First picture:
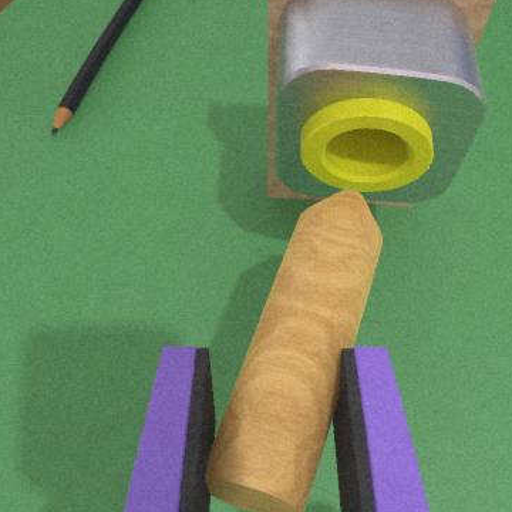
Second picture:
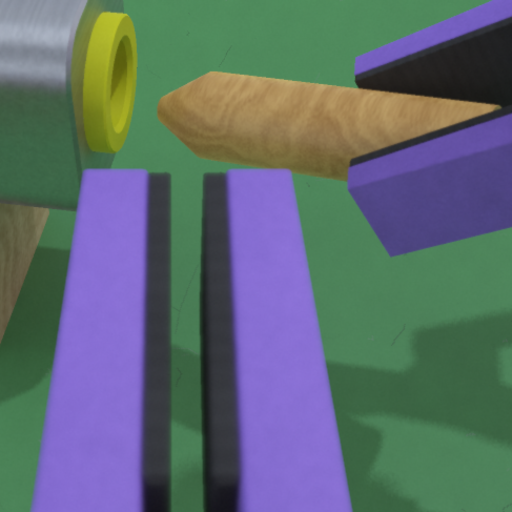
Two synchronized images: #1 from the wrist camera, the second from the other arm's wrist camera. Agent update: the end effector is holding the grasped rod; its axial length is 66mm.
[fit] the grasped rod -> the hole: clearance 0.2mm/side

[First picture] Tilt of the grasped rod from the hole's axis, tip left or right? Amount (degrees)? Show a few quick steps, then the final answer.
Tip at (351, 198)
50 mm back along its center line: (280, 412)
If it were straight, that would be at (350, 438)
The difference has a component of 66.5 px left
At about 5.78 px/mm, that's 66.5 / 5.78 = 11.5 mm
Its back end leans asin(11.5 / 50) = 13° that way, so its tip points right
So: Right, 13 degrees
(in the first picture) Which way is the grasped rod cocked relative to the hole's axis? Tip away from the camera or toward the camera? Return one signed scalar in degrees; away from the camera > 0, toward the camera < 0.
12
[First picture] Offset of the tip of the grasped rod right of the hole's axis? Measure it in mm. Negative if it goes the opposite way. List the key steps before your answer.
Tip at (351, 198), hole at (367, 157)
Gap along the axis ≈ 9.0 mm
Pushed straight in, it lands at (351, 163)
Its miss has a component of 16.3 px left
Scale that way ≈ 4.73 px/mm
Offset = 16.3 / 4.73 = 3.4 mm
So: -3.4
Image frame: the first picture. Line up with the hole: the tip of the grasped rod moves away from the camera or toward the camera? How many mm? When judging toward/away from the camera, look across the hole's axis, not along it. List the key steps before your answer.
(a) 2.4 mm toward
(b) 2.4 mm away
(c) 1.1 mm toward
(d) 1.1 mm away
The first picture: tip at (351, 198), hole at (367, 157)
The second picture: tip at (163, 109), hole at (122, 84)
Let g be the gap along the axis, d the offset away from the first picture's camera, and s the offset to the right in the first picture
s ≈ -3.4 mm
In the first picture it looks 8.5 mm out along the axis: 0.8 g + 0.6 d + 0.01 s = 8.5
In the second picture it looks 4.1 mm across the axis (down is positive): 0.67 d - 0.74 s = 4.1
Solving: g = 8.9 mm, d = 2.4 mm
So: a
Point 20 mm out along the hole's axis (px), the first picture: (369, 238)
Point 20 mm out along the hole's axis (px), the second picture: (219, 93)
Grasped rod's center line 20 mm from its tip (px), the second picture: (253, 121)
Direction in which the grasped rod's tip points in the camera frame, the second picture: [-0.88, -0.20, 0.44]
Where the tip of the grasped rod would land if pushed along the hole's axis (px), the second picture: (119, 104)
